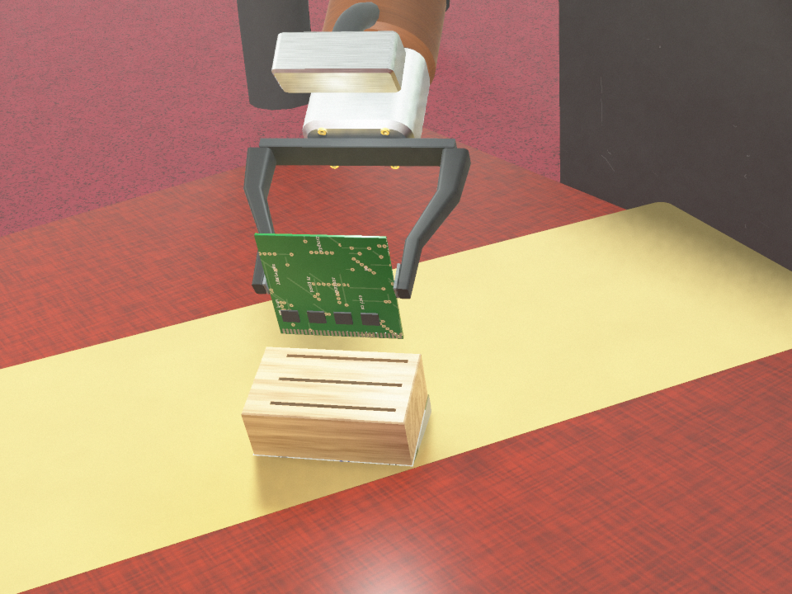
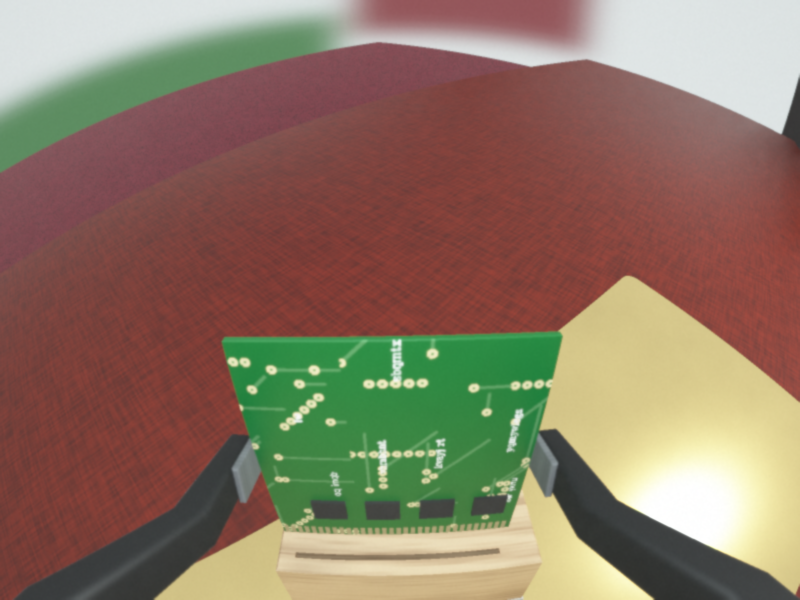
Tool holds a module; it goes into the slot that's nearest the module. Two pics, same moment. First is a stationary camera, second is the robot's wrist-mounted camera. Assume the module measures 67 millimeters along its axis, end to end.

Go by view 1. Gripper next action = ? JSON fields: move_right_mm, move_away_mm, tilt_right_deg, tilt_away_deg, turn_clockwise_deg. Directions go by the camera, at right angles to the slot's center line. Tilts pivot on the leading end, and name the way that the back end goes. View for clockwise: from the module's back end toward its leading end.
{"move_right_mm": -0.2, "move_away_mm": 0.0, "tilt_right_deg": 0, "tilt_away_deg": 0, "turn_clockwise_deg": 0}
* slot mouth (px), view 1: [346, 358]
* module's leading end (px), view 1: [341, 335]
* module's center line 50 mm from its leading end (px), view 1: [325, 262]
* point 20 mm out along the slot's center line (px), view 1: [340, 331]
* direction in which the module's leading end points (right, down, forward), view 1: [0.13, 0.73, 0.67]
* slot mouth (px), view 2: [397, 557]
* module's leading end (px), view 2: [396, 532]
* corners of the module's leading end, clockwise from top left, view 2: [289, 527], [503, 523], [504, 527], [288, 531]
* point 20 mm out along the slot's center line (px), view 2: [396, 526]
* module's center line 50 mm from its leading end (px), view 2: [393, 407]
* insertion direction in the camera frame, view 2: [0.01, 0.89, 0.46]
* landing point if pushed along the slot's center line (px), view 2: [397, 557]
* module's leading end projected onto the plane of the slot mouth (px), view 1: [346, 358]
